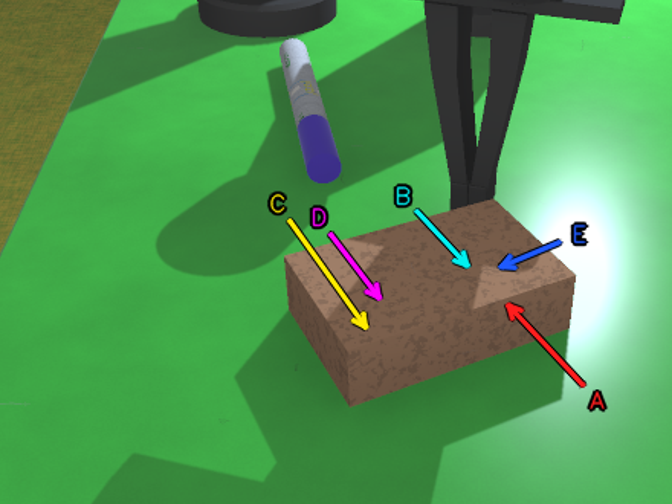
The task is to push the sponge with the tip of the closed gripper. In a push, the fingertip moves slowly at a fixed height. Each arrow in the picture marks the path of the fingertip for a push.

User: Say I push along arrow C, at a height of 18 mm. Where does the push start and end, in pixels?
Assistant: From (289, 220) to (365, 327)

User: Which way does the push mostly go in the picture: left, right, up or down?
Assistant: down

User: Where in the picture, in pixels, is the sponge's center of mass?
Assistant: (429, 292)

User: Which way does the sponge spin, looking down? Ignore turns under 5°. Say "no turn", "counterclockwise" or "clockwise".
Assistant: counterclockwise
